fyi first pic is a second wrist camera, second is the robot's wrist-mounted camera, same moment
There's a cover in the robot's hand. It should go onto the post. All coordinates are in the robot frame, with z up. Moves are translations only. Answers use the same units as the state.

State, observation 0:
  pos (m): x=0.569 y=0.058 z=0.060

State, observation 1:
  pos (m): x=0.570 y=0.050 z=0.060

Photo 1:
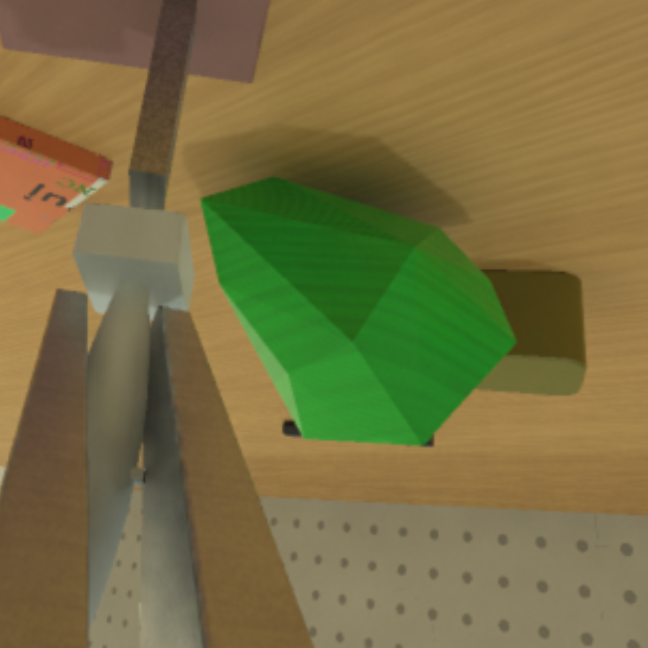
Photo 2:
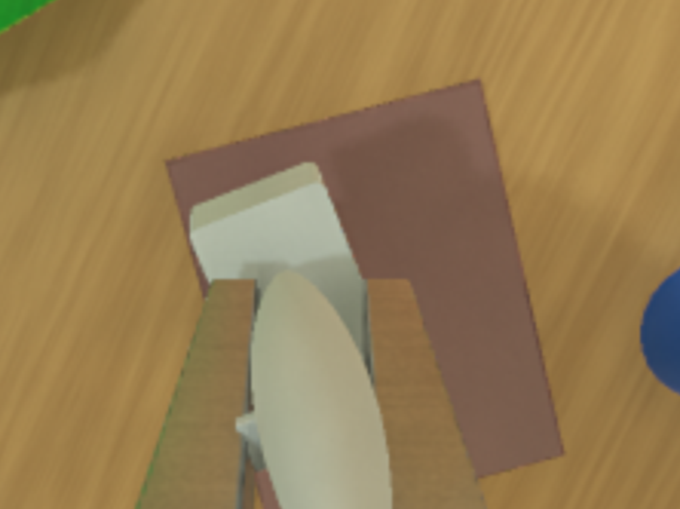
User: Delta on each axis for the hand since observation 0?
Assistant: x=0.001 y=-0.008 z=0.000

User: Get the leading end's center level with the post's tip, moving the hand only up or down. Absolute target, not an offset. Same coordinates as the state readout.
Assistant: x=0.570 y=0.050 z=0.054

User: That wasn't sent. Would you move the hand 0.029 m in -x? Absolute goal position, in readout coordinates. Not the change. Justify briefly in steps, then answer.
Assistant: Now at x=0.570 y=0.050 z=0.060
Move by x=-0.029 y=0.000 z=0.000
x: 0.570 - 0.029 = 0.541
y: 0.050 + 0.000 = 0.050
z: 0.060 + 0.000 = 0.060
Answer: x=0.541 y=0.050 z=0.060
